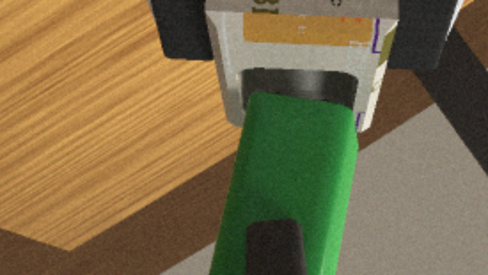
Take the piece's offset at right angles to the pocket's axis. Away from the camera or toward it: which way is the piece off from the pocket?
away
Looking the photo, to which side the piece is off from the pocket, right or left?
Right
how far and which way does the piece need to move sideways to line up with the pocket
2 mm left
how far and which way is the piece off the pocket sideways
2 mm right
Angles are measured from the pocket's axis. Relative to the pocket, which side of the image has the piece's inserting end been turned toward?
Right
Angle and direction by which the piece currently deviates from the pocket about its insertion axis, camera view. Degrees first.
7° counterclockwise
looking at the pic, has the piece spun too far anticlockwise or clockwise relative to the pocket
anticlockwise
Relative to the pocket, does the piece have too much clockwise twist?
No.
